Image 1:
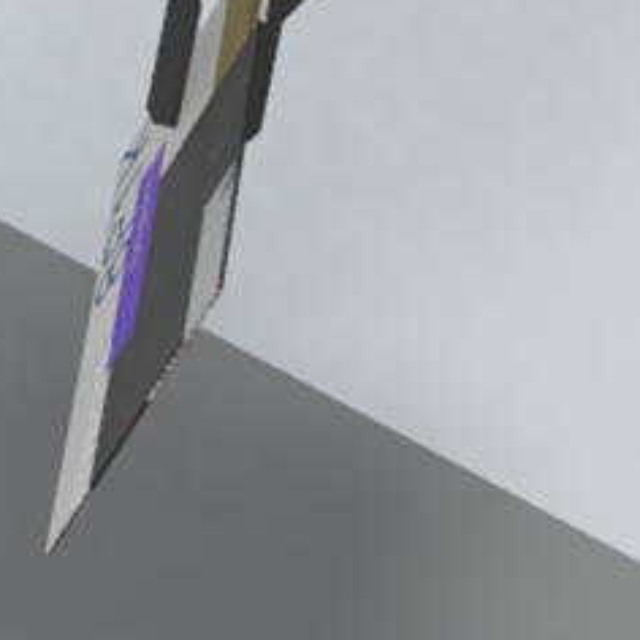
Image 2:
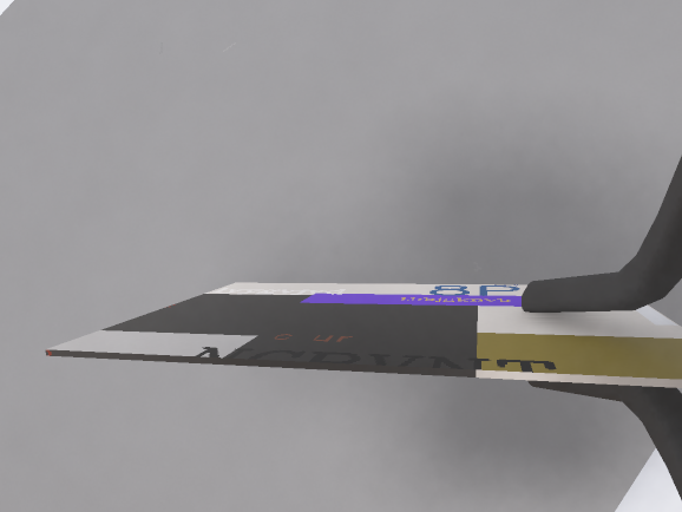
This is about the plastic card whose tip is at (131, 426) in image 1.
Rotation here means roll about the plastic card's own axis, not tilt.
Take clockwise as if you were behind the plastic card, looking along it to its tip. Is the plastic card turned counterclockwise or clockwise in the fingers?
counterclockwise
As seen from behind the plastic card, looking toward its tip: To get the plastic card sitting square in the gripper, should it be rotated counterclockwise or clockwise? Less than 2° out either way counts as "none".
clockwise
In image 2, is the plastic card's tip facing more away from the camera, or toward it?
away
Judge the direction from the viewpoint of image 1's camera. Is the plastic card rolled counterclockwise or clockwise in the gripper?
clockwise
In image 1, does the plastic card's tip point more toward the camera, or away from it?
toward
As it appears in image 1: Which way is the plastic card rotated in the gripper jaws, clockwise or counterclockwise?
clockwise
